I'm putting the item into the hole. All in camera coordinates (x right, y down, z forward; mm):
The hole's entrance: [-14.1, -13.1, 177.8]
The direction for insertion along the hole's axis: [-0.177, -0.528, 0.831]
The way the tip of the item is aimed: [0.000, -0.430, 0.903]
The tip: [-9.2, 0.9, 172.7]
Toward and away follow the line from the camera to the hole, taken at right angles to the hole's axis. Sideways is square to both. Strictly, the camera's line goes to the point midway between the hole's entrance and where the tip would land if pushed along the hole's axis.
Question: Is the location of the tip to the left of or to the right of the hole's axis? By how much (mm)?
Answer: 1.3 mm right
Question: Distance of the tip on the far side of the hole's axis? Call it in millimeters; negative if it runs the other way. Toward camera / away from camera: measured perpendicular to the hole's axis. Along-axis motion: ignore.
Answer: 9.4
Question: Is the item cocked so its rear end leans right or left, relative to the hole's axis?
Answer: Left
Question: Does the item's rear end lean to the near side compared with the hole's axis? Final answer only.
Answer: Yes
